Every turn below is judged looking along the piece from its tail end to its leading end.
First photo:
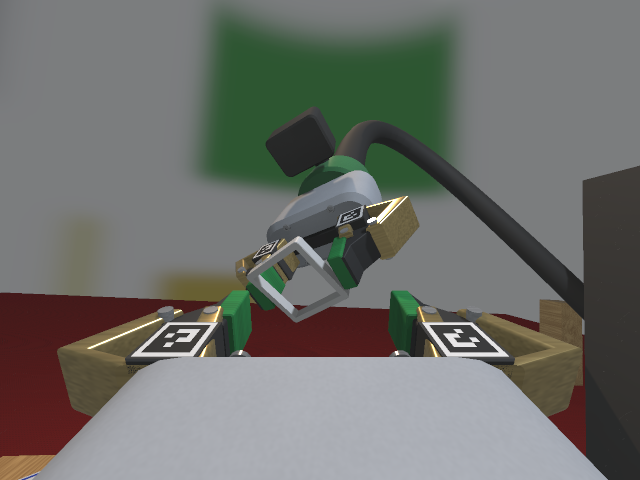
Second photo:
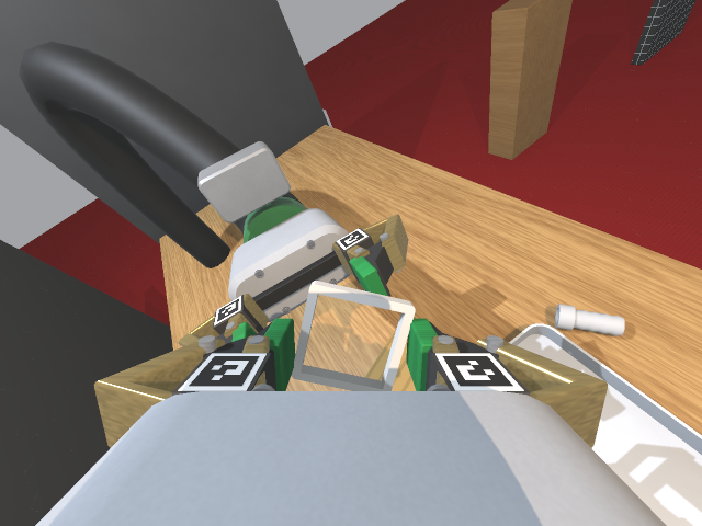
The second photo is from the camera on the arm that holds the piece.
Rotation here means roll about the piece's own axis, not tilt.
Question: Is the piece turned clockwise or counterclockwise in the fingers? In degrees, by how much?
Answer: clockwise, 13°
